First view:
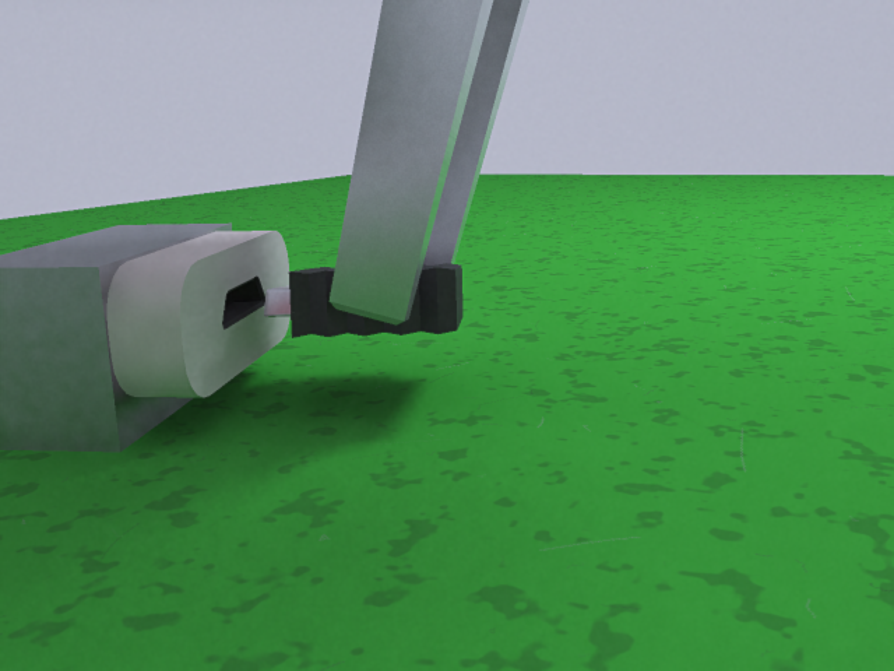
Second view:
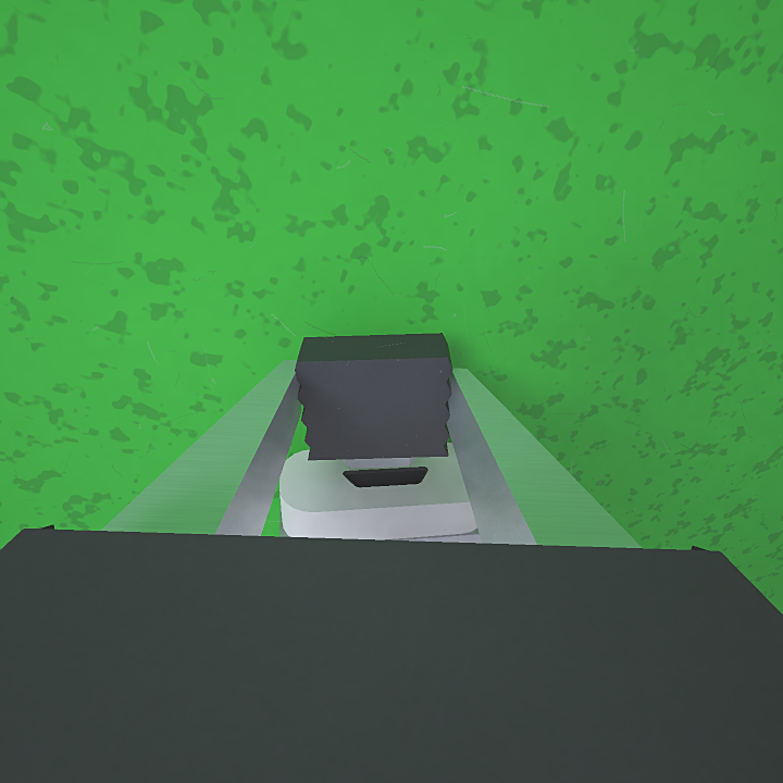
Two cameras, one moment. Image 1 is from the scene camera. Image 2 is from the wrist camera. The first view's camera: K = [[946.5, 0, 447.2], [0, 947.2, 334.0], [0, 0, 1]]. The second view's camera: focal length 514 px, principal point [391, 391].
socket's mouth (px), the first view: [244, 300]
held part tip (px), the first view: [276, 299]
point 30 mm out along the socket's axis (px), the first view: [359, 299]
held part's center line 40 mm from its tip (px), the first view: [432, 295]
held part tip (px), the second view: [379, 461]
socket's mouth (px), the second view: [387, 477]
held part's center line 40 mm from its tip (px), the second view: [373, 366]
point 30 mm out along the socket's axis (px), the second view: [392, 411]
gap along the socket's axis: 7 mm
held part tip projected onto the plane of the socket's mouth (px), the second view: [378, 476]
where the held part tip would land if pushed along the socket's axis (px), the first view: [248, 300]

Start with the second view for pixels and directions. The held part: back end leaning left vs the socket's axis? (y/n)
yes

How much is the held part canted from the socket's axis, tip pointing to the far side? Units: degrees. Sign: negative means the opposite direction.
1

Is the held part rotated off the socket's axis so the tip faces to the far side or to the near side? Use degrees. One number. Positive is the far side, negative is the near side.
1

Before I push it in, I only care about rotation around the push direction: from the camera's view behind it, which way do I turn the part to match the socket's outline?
Counterclockwise

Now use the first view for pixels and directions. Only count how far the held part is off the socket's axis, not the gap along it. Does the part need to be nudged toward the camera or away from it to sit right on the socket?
Toward it
